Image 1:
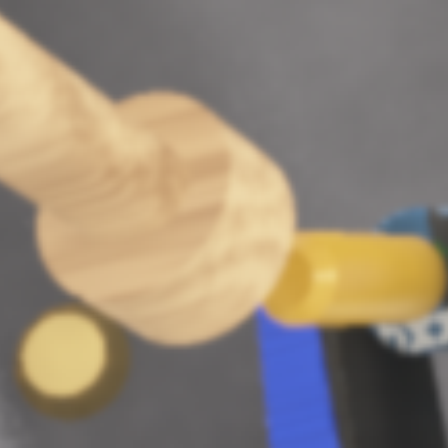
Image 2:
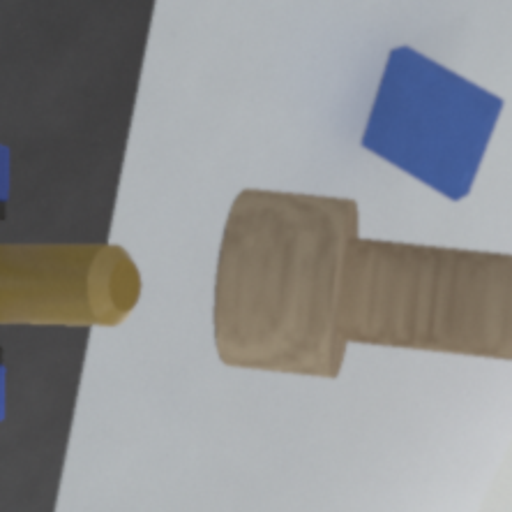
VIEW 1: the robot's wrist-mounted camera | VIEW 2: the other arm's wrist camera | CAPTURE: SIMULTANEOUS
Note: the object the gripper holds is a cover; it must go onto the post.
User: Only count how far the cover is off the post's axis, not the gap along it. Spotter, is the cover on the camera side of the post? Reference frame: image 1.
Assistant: No
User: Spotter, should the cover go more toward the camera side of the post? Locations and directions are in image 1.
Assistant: Yes
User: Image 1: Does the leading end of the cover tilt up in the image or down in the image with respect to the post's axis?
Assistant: down
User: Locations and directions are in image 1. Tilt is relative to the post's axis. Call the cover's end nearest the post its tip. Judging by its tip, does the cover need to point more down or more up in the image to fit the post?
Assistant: up
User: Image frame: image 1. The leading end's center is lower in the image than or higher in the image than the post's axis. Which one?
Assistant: higher
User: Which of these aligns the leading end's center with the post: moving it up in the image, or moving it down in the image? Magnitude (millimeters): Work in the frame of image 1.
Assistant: 3 mm down
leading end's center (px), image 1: (201, 243)
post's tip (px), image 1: (286, 278)
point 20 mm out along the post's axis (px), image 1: (164, 277)
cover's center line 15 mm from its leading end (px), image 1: (112, 179)
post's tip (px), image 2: (125, 285)
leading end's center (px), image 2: (236, 276)
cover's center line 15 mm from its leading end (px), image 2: (376, 292)
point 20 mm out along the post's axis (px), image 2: (290, 288)
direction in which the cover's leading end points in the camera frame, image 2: [-0.99, -0.11, 0.07]
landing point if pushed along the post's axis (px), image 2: (144, 275)
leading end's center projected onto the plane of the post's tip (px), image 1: (270, 245)
